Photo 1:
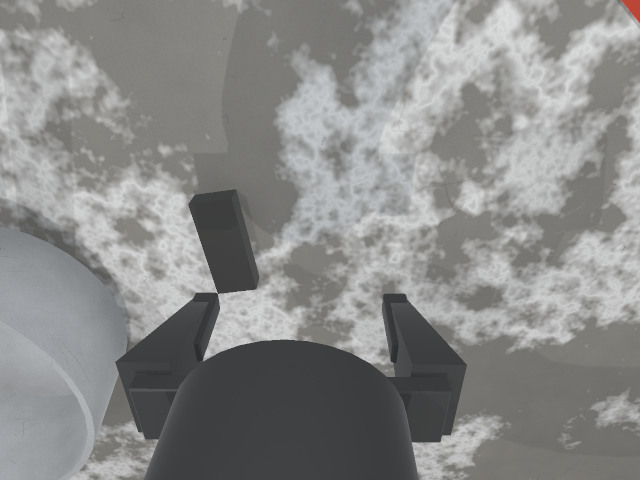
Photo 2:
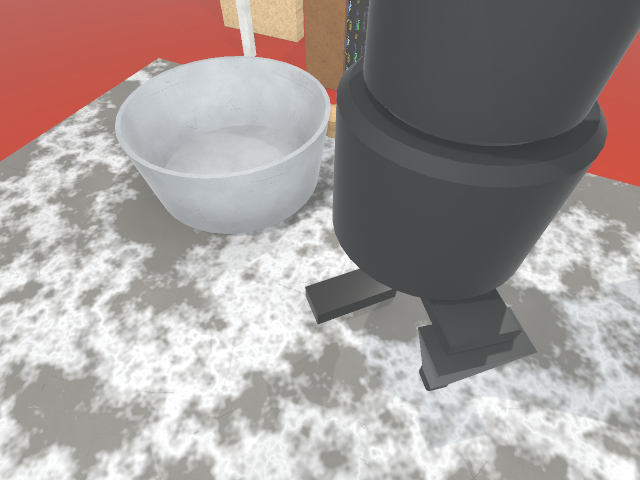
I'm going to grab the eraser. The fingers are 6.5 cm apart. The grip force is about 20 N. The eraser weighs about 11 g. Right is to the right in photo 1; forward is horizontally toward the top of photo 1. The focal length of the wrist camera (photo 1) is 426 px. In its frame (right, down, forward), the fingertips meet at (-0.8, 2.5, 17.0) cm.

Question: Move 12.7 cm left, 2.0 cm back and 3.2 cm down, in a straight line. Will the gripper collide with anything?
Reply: Yes

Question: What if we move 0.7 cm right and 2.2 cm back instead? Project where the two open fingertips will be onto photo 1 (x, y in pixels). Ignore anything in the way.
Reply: (240, 342) and (393, 343)

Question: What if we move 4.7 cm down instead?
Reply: (240, 242) and (371, 243)

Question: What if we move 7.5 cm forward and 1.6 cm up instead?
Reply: (176, 124) and (407, 124)

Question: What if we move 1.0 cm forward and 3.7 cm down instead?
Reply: (234, 234) and (374, 234)
